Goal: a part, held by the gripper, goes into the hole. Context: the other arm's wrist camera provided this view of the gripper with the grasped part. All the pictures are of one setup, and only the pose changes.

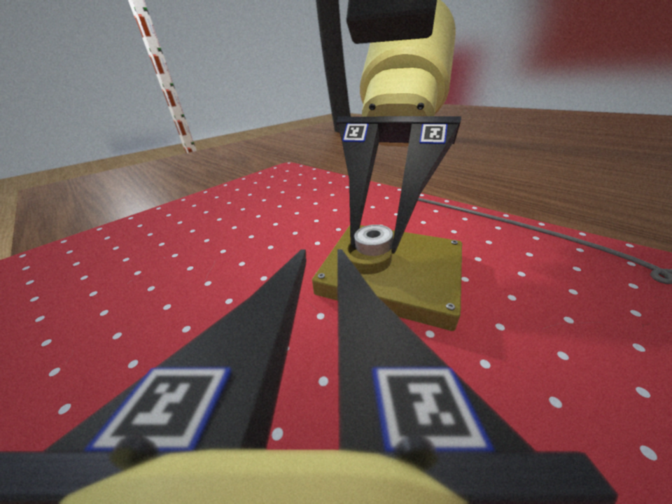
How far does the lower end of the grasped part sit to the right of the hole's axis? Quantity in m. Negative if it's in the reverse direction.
0.0051
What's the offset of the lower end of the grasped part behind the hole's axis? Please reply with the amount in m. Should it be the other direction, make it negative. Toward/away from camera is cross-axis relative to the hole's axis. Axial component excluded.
-0.0008
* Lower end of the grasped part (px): [374, 244]
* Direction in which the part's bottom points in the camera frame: [0.14, 0.81, 0.57]

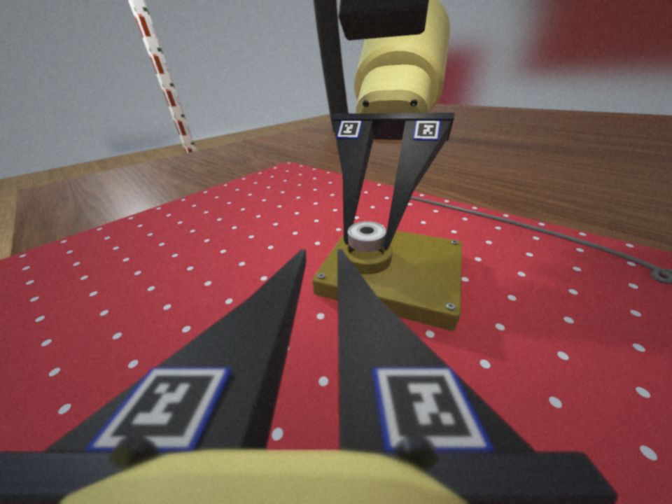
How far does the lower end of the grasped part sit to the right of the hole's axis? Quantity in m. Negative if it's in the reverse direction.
0.0000
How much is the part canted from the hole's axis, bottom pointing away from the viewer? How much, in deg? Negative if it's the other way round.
0
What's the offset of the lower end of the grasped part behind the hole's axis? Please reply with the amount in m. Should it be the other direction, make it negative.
0.0000
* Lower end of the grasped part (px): [366, 241]
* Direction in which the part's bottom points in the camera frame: [0.05, 0.81, 0.58]

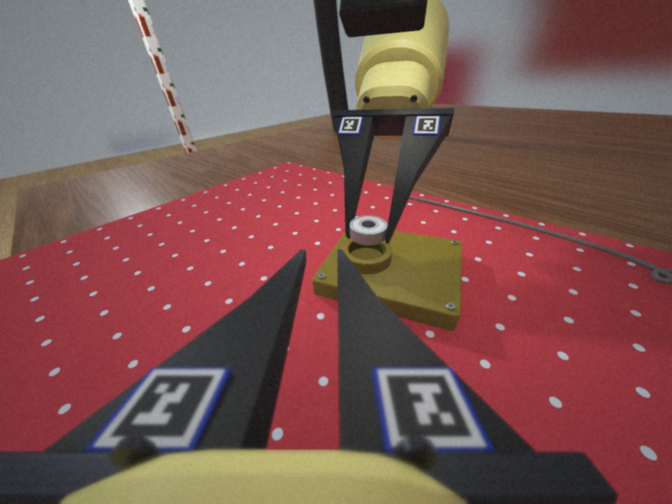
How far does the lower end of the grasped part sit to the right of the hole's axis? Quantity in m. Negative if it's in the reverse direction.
0.0008
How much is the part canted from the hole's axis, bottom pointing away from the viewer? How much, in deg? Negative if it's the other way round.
0
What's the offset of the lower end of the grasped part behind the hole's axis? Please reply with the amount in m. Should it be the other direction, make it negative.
0.0045
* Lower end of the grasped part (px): [368, 235]
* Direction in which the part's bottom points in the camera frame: [0.03, 0.81, 0.59]

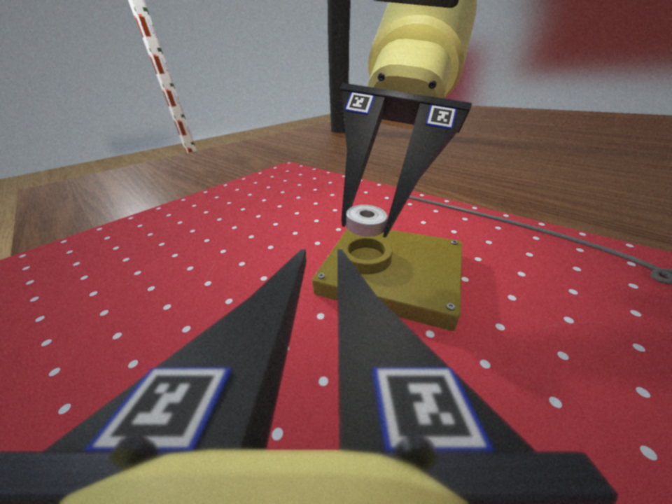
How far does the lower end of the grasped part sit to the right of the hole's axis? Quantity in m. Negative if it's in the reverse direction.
-0.0011
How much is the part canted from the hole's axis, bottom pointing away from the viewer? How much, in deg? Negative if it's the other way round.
1
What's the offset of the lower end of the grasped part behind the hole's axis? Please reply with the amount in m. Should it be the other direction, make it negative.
-0.0034
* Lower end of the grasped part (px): [365, 225]
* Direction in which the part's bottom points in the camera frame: [-0.04, 0.80, 0.60]

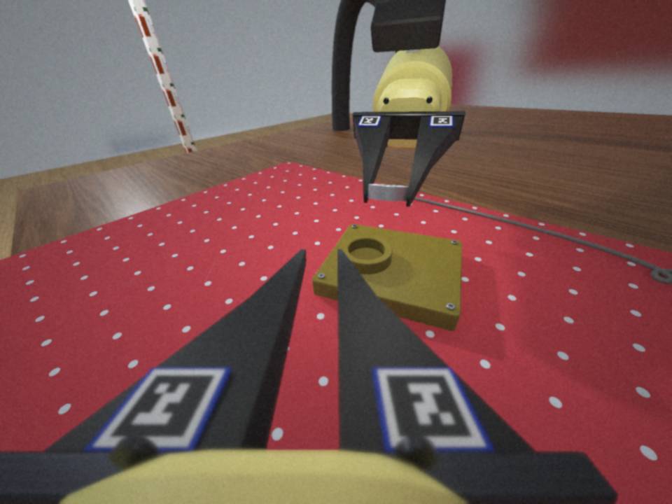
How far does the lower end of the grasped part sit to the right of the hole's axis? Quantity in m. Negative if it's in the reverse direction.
0.0117
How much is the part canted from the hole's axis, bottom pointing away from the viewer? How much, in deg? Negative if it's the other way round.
-20
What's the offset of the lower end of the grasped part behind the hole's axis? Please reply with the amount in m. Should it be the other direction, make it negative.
0.0109
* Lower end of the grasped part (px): [386, 199]
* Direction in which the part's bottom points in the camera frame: [-0.06, 0.96, 0.29]

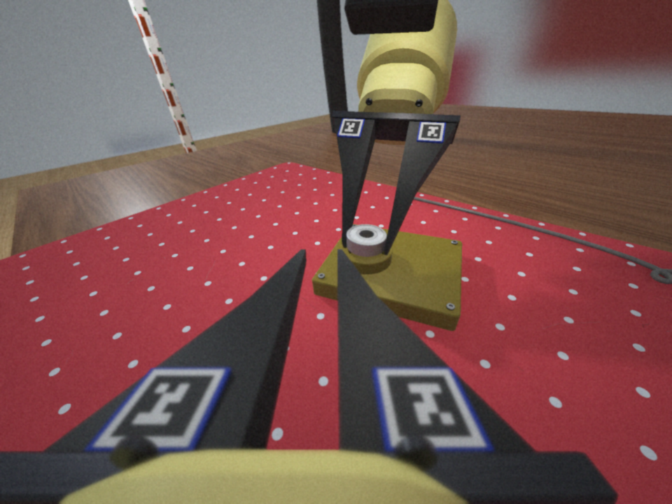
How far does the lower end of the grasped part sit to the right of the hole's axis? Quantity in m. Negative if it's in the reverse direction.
-0.0005
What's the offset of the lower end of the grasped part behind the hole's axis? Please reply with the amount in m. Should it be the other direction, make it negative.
-0.0078
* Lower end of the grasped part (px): [365, 245]
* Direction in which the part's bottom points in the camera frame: [0.01, 0.81, 0.59]

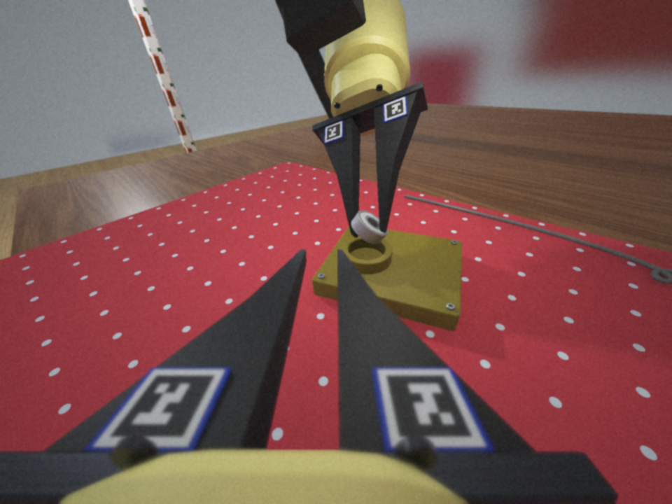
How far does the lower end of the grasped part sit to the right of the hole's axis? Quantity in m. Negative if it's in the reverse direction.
-0.0006
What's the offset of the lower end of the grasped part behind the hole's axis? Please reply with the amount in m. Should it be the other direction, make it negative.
0.0099
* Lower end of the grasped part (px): [366, 231]
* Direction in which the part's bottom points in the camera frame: [-0.51, 0.66, 0.55]

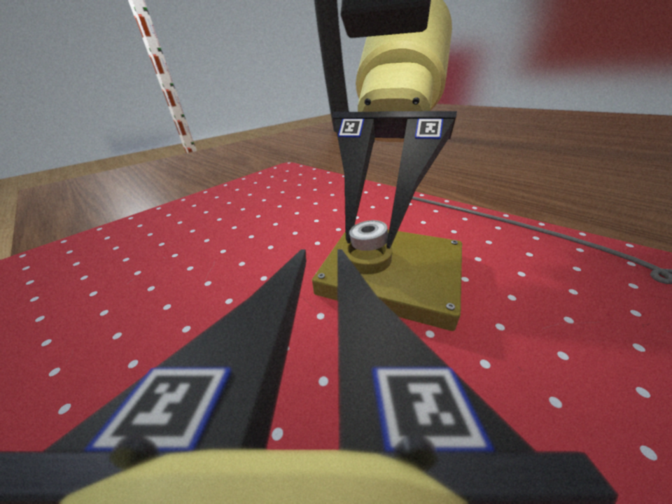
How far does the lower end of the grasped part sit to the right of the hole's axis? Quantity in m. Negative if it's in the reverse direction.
0.0020
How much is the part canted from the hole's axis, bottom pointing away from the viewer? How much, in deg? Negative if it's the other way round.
-2
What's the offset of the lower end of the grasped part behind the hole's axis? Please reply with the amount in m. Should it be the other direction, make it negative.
0.0004
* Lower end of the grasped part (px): [369, 240]
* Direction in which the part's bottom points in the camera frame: [0.20, 0.82, 0.53]
